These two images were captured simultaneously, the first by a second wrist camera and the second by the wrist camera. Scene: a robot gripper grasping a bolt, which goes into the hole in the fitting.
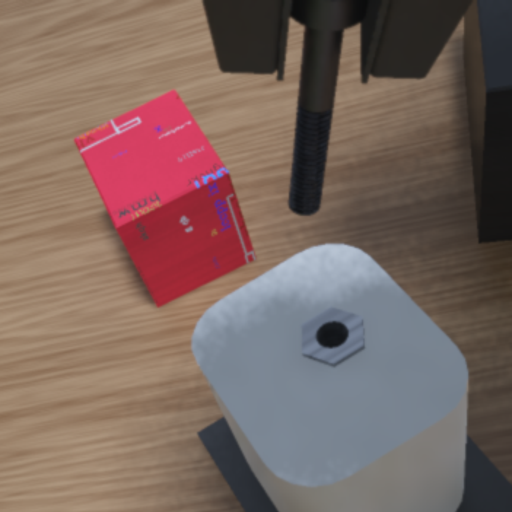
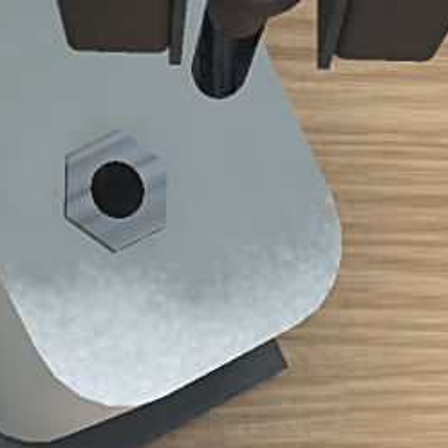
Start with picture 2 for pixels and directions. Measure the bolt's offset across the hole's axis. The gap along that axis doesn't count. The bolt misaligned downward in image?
No
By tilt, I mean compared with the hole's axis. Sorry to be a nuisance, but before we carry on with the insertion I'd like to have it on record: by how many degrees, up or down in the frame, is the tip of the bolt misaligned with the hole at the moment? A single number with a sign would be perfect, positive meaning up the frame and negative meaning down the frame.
+4.0°
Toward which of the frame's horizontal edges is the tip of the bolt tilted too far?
Toward the top edge
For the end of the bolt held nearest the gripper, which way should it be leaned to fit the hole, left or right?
right
